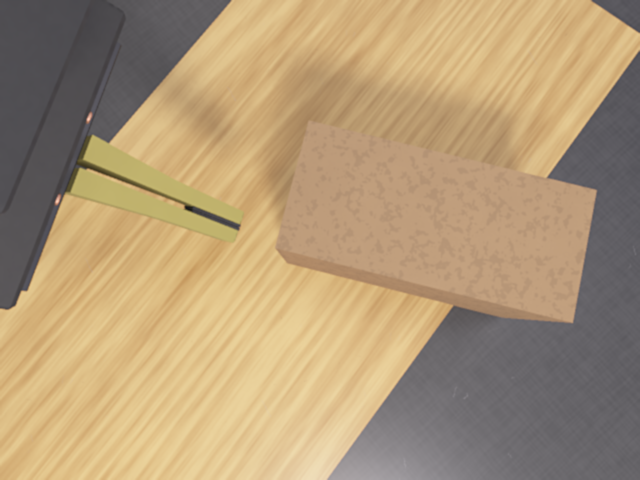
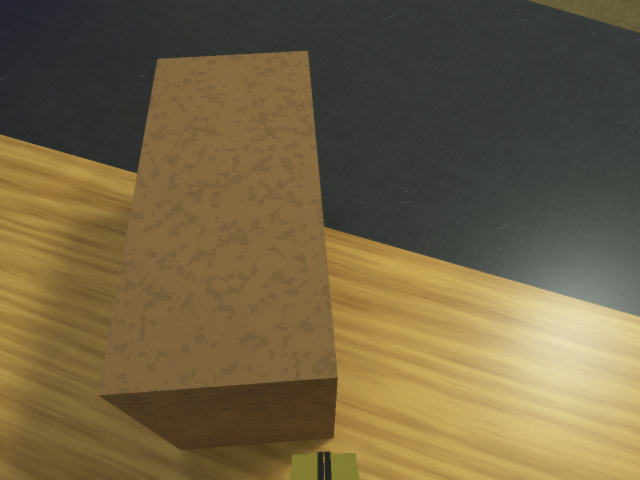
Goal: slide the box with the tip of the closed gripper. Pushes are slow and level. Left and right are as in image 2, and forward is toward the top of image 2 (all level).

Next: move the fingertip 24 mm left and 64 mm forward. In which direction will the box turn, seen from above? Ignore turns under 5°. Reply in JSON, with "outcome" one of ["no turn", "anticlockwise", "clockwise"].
{"outcome": "no turn"}
